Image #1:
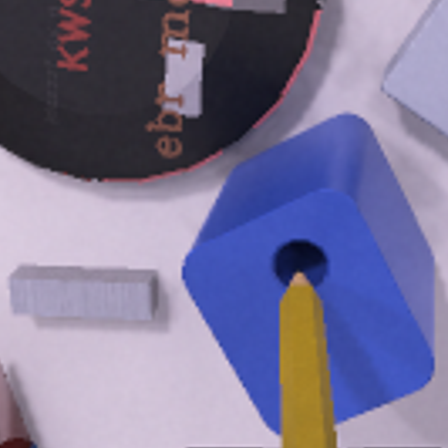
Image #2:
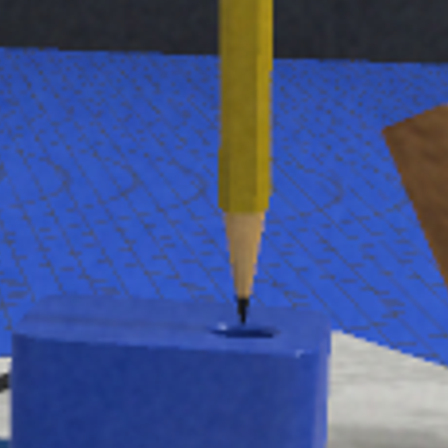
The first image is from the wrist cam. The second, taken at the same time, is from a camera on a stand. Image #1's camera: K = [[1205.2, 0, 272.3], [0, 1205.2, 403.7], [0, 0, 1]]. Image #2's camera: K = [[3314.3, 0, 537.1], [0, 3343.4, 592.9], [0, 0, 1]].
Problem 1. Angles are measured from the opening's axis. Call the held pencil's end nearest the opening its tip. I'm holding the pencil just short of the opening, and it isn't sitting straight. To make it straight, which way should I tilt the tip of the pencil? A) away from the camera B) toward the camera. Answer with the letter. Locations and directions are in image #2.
B

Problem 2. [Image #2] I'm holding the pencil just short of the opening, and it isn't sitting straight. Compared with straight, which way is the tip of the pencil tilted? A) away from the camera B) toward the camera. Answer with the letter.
A

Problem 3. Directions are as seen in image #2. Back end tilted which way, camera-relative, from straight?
Toward the camera.
